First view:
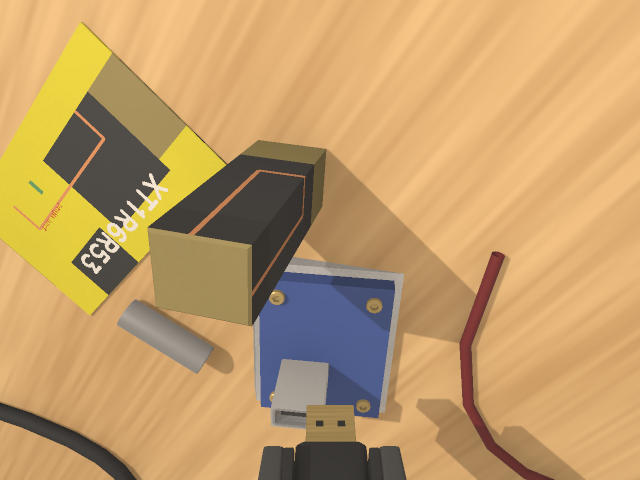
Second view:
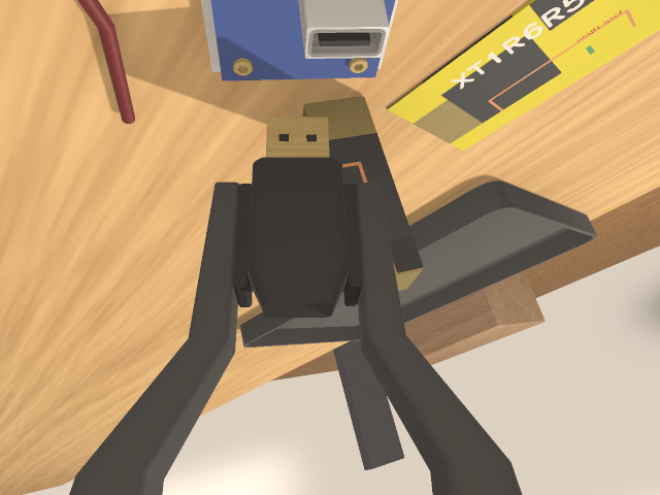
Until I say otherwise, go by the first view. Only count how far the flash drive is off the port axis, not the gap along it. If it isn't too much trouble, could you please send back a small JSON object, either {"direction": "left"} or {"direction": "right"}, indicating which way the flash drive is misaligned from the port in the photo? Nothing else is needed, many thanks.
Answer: {"direction": "right"}

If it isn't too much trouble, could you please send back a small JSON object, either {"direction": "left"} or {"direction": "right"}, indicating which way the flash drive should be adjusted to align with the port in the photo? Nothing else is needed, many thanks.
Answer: {"direction": "left"}

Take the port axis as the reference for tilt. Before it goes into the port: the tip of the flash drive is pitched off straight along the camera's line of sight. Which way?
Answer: Toward the lens

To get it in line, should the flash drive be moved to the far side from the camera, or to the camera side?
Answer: To the far side from the camera, 13.6 mm.

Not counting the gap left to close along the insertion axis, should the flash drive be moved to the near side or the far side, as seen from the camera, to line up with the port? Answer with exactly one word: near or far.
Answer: far

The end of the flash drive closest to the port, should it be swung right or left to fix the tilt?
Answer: It should be swung right.

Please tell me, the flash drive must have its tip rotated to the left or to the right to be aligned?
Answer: To the right.

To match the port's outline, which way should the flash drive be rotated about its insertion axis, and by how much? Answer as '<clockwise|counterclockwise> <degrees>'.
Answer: clockwise 2

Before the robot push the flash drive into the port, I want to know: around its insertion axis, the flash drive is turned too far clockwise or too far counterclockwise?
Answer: Too far counterclockwise
